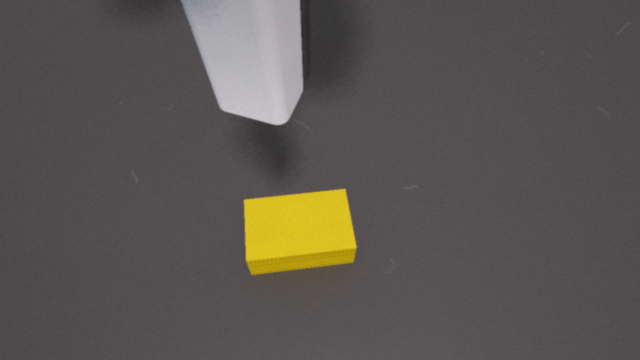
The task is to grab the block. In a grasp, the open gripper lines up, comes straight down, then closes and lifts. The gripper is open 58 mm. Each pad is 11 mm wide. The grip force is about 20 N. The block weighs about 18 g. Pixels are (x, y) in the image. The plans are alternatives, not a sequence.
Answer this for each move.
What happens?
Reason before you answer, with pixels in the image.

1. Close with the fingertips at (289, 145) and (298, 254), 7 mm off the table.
Way in: a finger hits the block at (311, 249).
Answer: A finger hits the block on the way in.

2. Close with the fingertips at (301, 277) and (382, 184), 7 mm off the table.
Way in: clear.
The fingers overlap it by 9 mm from their tips.
They meet a corner or a slope.
That's too steep for friction to hold.
Answer: It slips out as the fingers close.

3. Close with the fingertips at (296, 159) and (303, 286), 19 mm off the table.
Way in: clear.
Between the pads: nothing. They close 3 mm short of it.
Answer: The fingers miss it, and close on air.

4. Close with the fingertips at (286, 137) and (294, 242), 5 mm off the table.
Way in: a finger hits the block at (306, 235).
Answer: A finger hits the block on the way in.

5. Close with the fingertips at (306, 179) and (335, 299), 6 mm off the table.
Way in: clear.
The fingers overlap it by 10 mm from their tips.
Width at the pads: 28 mm
Once gripped, the pads press on it about 5° from head-on.
Weight: about 18 g
Center of mass: (299, 231), 9 mm horizontally from the middle of where it's gripped
The pads can hold that.
Answer: It's held firmly, and lifts cleanly.
